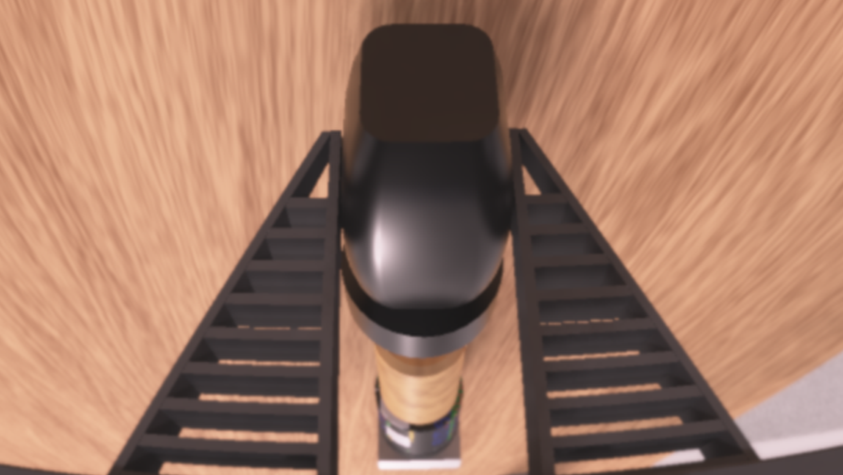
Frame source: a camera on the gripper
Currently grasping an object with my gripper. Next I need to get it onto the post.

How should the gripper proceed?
Shift the object 3.4 mm away from the camera. Then push it straight on.
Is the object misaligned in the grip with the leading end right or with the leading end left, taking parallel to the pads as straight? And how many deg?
0 degrees
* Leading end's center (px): [421, 286]
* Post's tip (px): [420, 329]
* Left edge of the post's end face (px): [381, 328]
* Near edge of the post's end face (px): [419, 366]
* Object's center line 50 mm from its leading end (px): [426, 145]
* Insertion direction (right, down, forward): [-0.04, 0.61, 0.79]
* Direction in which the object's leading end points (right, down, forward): [-0.04, 0.61, 0.79]
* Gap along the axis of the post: 34.2 mm
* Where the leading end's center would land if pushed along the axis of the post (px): [420, 343]
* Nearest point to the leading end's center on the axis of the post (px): [421, 270]
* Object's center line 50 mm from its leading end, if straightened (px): [424, 146]
